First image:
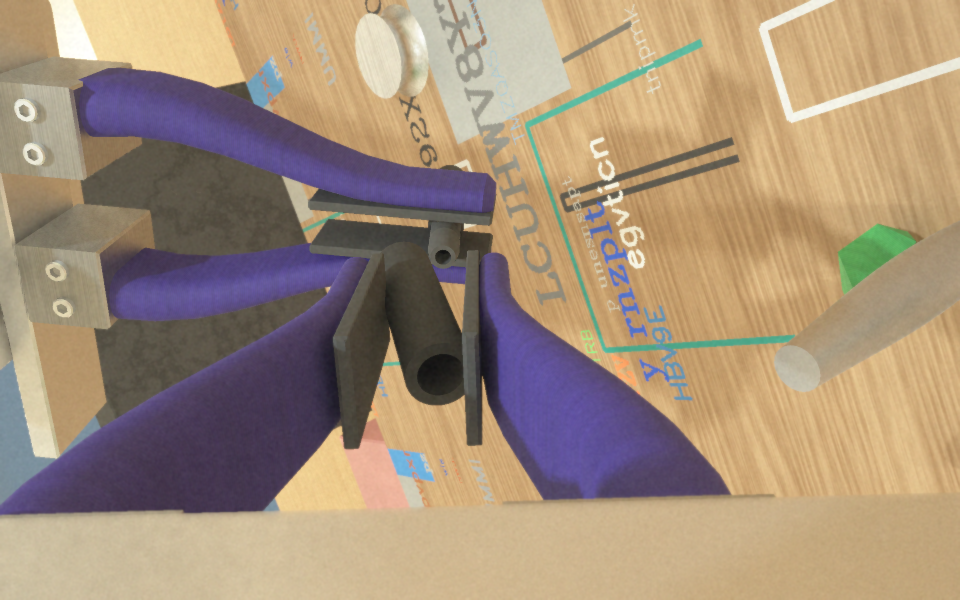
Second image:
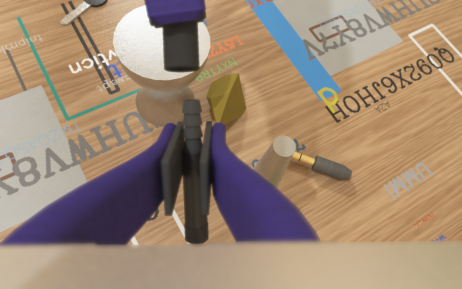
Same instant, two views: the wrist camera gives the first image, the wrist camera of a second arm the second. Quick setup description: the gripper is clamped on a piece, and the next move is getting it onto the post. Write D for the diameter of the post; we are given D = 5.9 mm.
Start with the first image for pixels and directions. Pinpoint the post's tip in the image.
(443, 257)

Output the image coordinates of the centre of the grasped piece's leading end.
(402, 267)

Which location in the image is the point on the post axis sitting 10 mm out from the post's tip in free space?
(440, 280)

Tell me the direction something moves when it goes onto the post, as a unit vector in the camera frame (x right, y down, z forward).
[0.00, -0.45, 0.90]

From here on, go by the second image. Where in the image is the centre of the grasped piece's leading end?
(181, 69)

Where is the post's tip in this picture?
(191, 100)

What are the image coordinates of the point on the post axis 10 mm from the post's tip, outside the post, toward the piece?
(190, 65)

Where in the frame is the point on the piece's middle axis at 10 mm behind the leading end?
(180, 32)

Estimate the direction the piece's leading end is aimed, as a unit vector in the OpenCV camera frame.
[0.03, 1.00, 0.03]

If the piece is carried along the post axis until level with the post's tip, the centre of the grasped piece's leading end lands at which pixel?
(183, 103)

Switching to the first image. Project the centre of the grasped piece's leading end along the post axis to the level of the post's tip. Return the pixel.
(406, 246)

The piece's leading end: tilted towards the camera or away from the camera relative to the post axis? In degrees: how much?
Away, 2°

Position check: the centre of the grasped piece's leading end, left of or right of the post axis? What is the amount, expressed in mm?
Left, 7 mm

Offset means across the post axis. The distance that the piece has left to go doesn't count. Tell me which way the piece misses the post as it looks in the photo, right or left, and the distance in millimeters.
Left, 7 millimeters

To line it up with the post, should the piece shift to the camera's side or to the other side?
the other side

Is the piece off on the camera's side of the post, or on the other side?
the camera's side

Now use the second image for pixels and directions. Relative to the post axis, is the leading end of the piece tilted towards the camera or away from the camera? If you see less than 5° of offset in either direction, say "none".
Towards

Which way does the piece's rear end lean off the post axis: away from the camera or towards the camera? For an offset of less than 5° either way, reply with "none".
Away
